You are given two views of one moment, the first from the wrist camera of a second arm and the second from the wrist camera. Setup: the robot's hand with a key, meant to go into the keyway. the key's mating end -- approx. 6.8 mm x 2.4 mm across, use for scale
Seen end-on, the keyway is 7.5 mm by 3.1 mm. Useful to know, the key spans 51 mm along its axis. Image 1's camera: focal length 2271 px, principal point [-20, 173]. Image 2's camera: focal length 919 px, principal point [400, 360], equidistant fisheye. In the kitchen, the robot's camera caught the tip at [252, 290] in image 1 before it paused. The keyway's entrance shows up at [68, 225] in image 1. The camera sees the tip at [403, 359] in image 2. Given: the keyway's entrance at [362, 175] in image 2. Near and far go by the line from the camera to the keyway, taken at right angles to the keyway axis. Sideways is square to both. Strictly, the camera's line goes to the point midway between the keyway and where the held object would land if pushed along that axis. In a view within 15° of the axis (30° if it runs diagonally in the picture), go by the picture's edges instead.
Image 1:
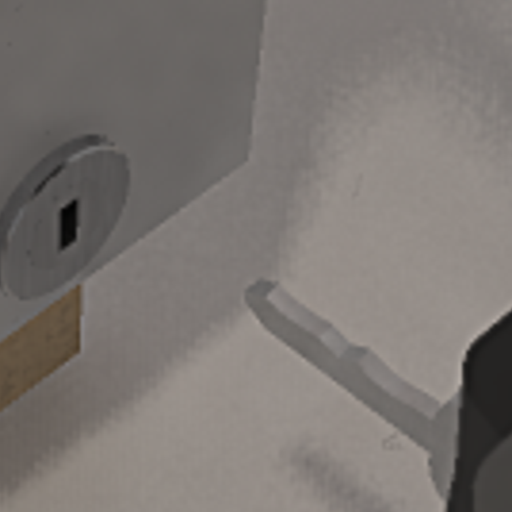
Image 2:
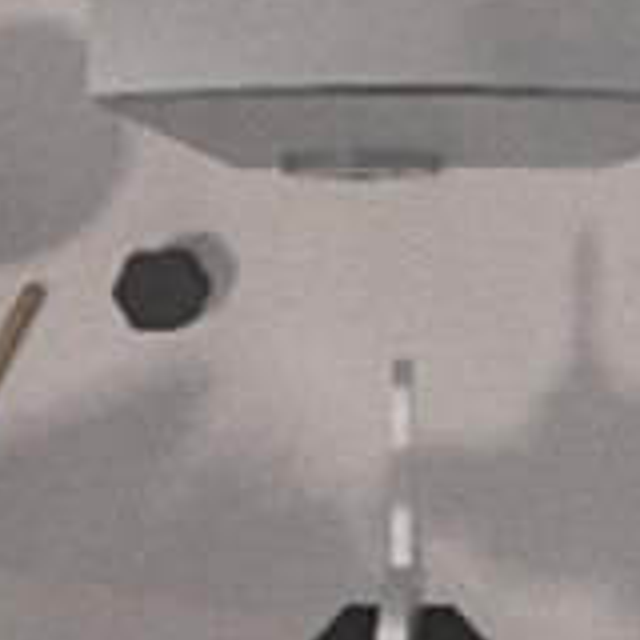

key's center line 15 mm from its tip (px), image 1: [353, 365]
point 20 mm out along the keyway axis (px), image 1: [189, 319]
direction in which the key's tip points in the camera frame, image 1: [-0.68, -0.53, 0.51]
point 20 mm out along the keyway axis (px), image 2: [362, 324]
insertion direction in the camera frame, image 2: [0.00, -0.99, -0.12]
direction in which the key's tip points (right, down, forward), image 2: [0.00, -0.99, -0.12]
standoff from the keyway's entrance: 24.2 mm
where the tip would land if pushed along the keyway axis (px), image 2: [403, 172]
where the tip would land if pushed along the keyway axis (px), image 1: [101, 176]
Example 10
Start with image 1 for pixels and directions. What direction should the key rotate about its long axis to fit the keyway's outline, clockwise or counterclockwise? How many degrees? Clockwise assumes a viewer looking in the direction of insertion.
Hard to tell from this view: somewhere between 21° clockwise and 9° counterclockwise. A closer look or another angle would help.
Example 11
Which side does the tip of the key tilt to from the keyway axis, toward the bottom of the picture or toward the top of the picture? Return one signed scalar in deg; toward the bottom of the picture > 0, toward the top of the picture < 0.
0
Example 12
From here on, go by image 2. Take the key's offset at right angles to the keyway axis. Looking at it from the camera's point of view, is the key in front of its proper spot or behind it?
front
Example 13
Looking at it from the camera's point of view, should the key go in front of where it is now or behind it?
behind
